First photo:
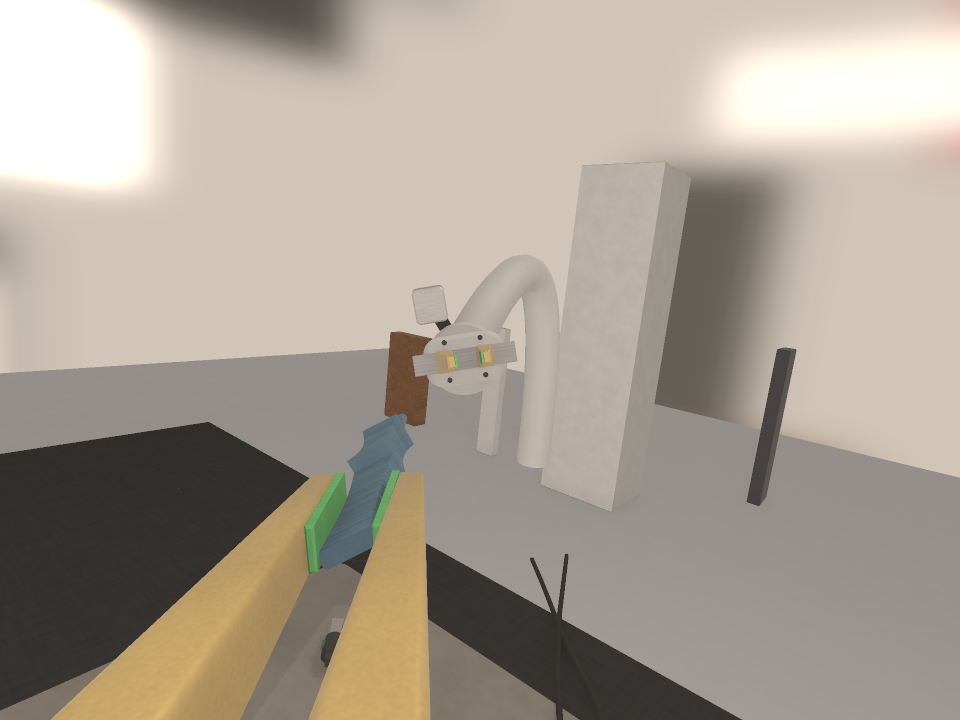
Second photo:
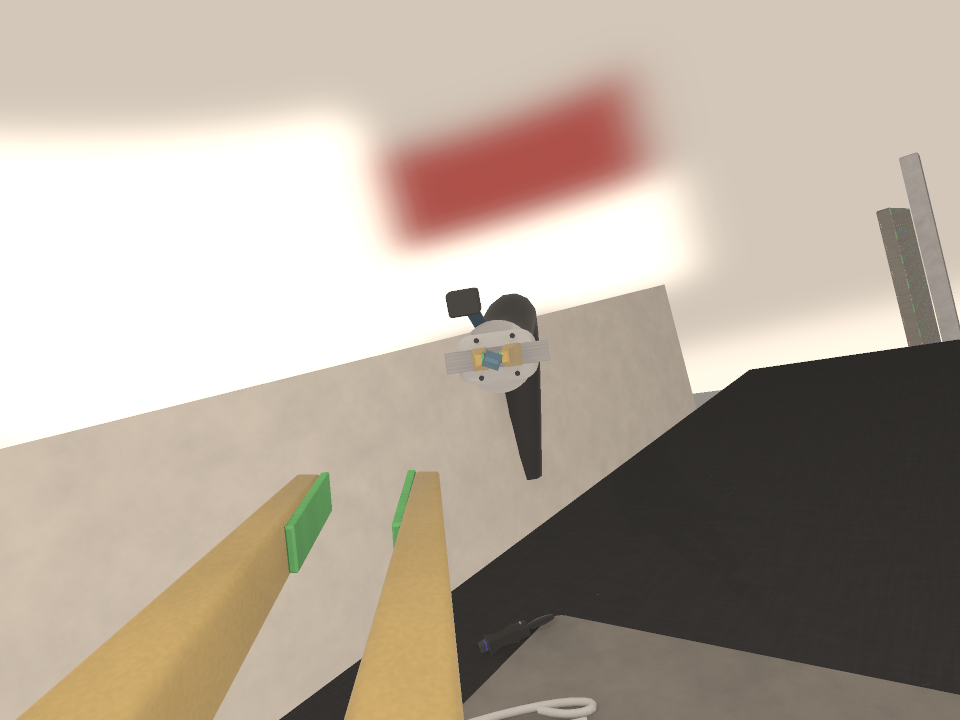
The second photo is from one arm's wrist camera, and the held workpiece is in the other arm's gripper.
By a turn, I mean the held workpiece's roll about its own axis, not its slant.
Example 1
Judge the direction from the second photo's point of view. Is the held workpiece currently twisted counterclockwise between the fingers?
no
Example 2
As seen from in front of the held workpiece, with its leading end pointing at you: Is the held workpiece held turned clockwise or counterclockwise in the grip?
clockwise
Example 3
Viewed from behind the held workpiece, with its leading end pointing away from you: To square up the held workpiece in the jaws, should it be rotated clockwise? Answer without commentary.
yes
